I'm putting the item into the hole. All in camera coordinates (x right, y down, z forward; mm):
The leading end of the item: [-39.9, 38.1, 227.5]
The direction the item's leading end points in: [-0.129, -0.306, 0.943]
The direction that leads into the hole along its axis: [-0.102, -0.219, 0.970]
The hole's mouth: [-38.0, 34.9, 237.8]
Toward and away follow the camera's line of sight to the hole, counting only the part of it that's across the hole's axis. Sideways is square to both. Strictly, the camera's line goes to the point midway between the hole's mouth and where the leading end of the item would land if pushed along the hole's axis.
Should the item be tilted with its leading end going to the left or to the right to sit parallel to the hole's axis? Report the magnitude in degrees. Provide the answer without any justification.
3° right

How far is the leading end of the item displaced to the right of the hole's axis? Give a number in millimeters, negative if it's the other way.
-2.9

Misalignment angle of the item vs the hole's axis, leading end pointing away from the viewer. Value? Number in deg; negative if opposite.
-5

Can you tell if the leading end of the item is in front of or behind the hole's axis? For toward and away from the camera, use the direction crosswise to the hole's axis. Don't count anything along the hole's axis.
behind
